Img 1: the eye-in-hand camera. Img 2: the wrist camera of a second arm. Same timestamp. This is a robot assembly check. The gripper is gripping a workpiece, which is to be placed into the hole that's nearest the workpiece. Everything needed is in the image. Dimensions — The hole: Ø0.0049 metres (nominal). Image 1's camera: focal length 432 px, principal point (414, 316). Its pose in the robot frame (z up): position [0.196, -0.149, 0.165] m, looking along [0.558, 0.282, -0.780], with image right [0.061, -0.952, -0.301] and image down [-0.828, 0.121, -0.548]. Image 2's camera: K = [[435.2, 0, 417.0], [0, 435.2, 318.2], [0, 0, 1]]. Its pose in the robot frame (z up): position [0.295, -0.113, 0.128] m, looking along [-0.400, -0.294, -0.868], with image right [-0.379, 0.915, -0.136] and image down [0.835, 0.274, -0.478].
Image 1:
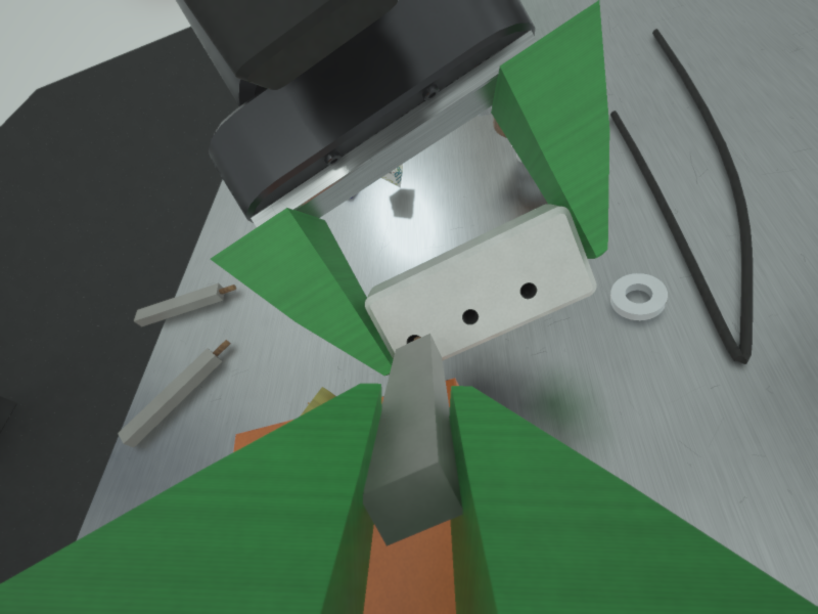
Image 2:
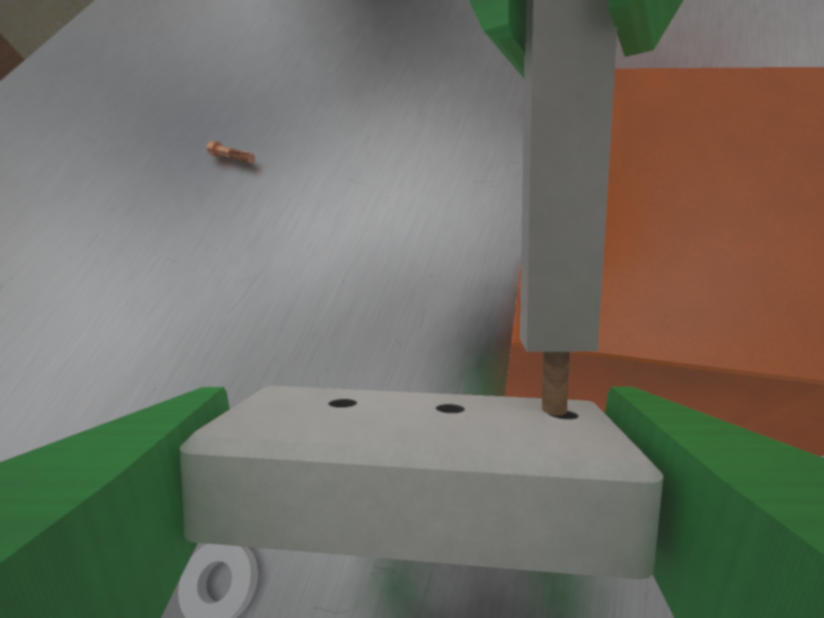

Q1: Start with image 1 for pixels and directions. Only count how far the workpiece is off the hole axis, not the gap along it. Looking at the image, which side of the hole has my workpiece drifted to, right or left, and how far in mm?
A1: Right, 1.5 mm
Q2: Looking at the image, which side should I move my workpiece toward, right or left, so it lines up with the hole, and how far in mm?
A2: Left, 1.5 mm
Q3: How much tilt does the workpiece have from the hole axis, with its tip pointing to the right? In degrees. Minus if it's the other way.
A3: 0.5
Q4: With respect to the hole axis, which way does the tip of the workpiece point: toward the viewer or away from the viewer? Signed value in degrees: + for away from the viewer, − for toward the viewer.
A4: 7.2
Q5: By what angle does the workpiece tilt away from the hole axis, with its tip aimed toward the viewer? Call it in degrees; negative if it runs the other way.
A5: -7.2
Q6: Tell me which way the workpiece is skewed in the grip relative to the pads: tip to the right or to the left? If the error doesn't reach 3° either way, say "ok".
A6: ok
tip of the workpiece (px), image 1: (419, 343)
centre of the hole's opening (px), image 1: (414, 342)
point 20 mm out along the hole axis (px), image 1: (413, 367)
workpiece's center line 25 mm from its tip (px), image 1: (418, 365)
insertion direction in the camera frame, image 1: [0.02, -0.30, 0.95]
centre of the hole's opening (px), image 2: (562, 414)
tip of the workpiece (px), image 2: (554, 410)
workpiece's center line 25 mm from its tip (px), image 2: (559, 272)
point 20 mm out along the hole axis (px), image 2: (569, 302)
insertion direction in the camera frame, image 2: [-0.02, 0.99, 0.13]
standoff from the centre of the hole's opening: 0.4 mm
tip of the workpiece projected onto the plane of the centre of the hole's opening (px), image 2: (554, 412)
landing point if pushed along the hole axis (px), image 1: (419, 342)
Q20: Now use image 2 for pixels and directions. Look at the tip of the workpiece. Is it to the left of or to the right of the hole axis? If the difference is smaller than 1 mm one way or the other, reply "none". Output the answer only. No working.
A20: left
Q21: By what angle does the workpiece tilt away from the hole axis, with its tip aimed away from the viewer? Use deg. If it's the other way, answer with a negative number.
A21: 7.1
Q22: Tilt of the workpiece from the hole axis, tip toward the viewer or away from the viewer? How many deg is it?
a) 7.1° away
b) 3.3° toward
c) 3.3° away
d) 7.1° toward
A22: a
